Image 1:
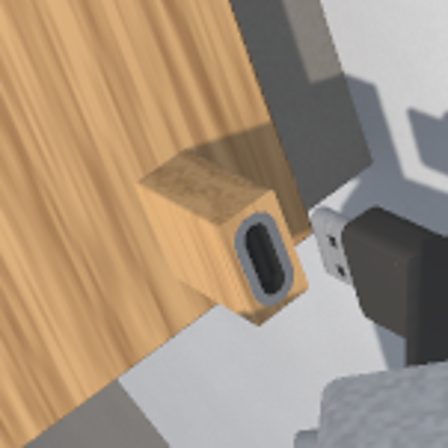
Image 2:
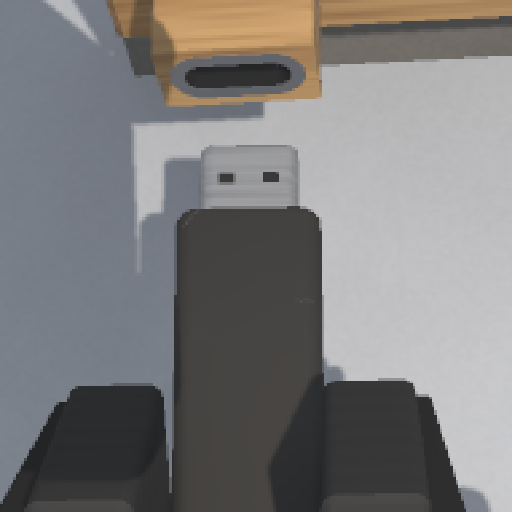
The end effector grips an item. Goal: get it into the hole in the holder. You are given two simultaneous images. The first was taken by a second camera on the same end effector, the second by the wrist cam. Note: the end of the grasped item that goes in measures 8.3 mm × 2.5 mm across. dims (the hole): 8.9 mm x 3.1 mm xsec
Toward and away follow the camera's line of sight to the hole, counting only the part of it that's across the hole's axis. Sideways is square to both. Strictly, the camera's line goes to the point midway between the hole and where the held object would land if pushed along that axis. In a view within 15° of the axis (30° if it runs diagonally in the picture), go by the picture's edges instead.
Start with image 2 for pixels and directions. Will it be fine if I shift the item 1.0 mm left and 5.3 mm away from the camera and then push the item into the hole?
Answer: No. That move goes the wrong way. Roll the item 4° counterclockwise, as seen from its tail end. Shift the item 1.0 mm left and 5.3 mm toward the camera. Then guide it straight in.
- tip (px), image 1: x=325, y=239
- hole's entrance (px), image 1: x=264, y=259
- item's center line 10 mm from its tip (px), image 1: x=389, y=271
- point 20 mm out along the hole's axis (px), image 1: x=392, y=327
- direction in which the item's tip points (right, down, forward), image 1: [-0.66, -0.21, 0.73]
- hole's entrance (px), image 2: x=237, y=75
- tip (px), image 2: x=249, y=151
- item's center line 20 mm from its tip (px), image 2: x=249, y=364
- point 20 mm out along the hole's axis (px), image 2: x=237, y=291
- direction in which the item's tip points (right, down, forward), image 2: [-0.03, -0.94, 0.33]
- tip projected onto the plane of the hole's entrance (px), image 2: x=249, y=113
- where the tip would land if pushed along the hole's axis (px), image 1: x=303, y=228
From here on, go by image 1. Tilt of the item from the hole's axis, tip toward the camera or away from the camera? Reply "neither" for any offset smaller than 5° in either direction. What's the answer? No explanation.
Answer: neither
